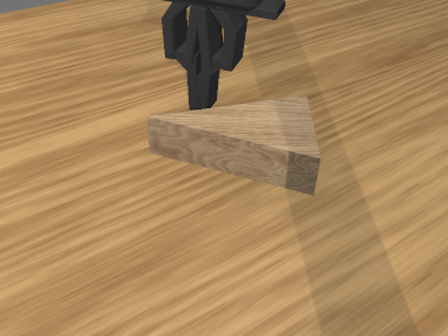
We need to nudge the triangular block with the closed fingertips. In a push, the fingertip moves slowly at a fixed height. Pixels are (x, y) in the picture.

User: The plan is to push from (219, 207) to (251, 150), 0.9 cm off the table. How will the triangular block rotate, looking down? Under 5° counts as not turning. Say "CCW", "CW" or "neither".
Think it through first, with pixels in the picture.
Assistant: In the picture, it goes mostly up.
The center of mass is at (256, 139). Projected to the push's height, it's at (255, 146).
The push's line passes through the center of mass.
Pushing up, through the center of mass, slides it with almost no turn.
Answer: neither
